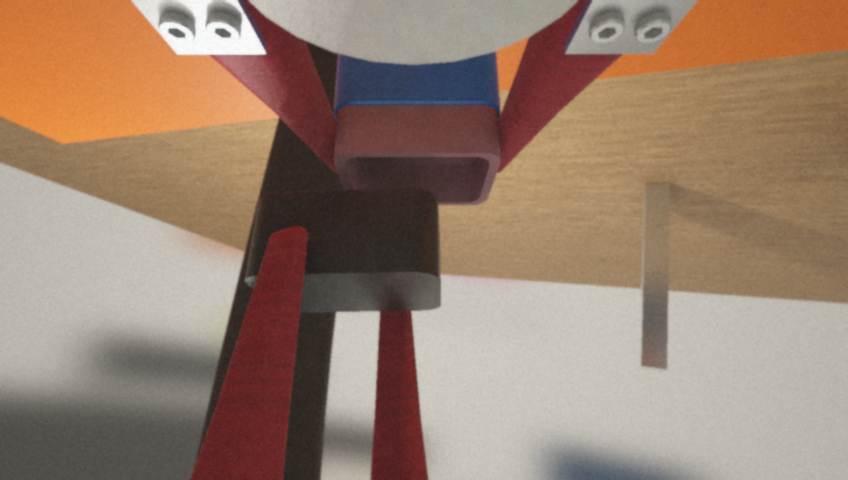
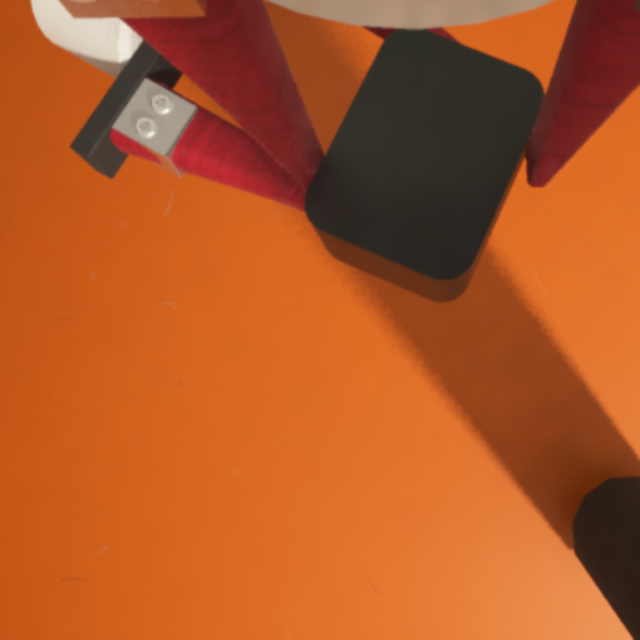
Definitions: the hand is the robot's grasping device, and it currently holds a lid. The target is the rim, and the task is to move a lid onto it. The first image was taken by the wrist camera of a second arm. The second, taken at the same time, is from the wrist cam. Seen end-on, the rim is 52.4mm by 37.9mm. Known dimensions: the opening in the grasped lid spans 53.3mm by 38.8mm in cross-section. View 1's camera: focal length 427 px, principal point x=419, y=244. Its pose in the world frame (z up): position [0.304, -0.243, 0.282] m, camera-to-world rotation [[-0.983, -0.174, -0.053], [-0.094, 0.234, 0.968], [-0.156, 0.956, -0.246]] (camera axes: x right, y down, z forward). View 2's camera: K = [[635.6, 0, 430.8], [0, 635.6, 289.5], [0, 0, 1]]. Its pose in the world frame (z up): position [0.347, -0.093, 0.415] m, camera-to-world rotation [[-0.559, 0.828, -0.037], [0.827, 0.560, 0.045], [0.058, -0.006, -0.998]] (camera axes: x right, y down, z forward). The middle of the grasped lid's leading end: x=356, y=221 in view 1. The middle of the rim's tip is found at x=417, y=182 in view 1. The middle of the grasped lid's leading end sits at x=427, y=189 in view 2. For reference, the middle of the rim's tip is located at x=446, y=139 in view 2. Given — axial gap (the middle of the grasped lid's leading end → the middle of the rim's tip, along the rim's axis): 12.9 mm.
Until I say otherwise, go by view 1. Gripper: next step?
Tilt the lid's tail end 4° away from the camera, pivoting on its leading end. Twist it 4° clockwise, as seen from its tail end. Shift the lid 20.4 mm right and 5.4 mm towards the camera. Then guide it straight on.

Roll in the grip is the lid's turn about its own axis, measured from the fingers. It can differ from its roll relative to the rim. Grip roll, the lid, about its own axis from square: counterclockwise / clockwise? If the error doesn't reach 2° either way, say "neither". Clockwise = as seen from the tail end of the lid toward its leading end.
Clockwise
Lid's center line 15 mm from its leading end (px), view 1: x=353, y=262
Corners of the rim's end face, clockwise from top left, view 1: x=330, y=153, x=503, y=153, x=485, y=205, x=349, y=205
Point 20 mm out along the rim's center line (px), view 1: x=417, y=236
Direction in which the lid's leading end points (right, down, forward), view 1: [0.00, -0.92, 0.39]
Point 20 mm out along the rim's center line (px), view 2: x=452, y=109
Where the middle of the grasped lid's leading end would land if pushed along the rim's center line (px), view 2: x=425, y=203
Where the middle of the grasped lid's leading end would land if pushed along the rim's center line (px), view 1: x=358, y=187

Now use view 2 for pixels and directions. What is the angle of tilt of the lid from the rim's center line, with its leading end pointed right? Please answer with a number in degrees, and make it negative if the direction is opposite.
4

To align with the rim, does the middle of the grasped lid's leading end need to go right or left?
Right

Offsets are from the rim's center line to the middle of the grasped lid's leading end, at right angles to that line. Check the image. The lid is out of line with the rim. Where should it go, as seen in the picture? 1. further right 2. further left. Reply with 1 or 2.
1
